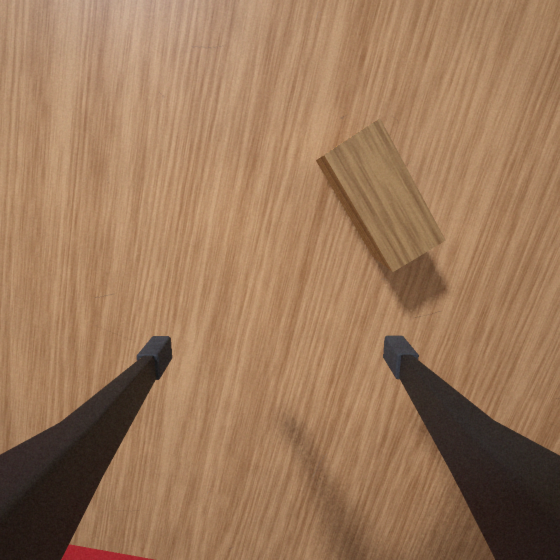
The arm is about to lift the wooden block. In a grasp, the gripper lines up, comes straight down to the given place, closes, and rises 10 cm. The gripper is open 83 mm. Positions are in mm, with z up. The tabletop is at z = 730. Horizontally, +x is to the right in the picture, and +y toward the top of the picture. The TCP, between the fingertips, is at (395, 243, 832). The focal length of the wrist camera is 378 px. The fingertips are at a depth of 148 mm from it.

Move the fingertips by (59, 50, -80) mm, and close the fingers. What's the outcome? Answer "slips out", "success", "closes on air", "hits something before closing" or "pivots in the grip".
success

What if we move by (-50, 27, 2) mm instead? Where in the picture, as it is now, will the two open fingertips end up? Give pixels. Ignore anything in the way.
(29, 282) and (254, 282)

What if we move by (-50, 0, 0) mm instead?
(45, 348) and (257, 347)

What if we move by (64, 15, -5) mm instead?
(335, 307) and (543, 307)

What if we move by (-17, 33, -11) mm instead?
(129, 258) and (338, 258)
